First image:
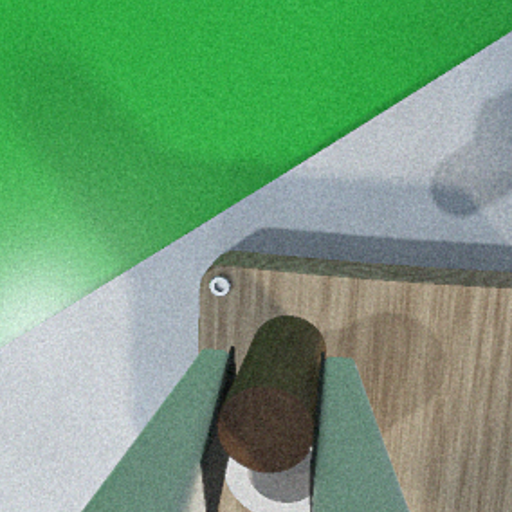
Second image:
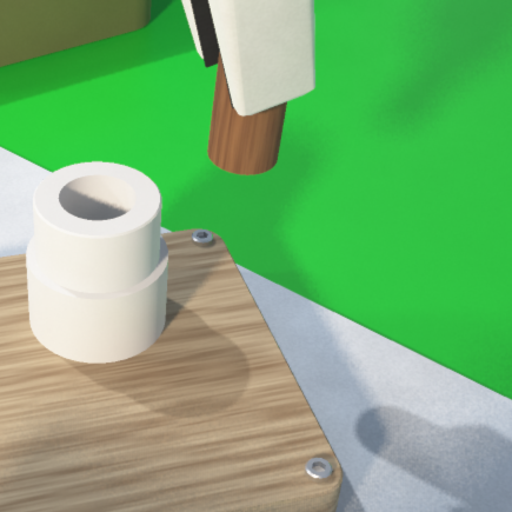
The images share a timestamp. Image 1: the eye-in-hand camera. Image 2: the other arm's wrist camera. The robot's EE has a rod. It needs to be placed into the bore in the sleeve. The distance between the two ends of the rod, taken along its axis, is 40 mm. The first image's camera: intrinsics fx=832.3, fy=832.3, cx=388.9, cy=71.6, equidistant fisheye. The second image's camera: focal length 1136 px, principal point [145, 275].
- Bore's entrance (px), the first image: [283, 471]
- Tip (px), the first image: [288, 350]
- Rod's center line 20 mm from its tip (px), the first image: [278, 385]
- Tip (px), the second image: [242, 154]
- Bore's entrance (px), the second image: [97, 197]
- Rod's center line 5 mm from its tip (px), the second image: [245, 134]
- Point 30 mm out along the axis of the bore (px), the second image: [97, 72]
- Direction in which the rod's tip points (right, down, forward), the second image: [-0.06, 0.76, 0.65]
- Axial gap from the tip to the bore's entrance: 6 mm
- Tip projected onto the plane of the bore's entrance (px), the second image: [240, 179]
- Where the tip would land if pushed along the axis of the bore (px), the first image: [292, 340]
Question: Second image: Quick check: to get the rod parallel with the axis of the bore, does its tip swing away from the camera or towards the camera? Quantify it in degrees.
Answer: 0.8 degrees towards
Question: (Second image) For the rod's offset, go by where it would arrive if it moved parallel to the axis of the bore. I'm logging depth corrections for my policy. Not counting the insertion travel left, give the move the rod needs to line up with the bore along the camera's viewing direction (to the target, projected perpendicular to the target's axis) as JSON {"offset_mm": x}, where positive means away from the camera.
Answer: {"offset_mm": -9}
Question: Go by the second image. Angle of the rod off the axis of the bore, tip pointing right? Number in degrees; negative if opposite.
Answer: -2.2
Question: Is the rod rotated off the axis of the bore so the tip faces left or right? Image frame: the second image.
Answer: Left
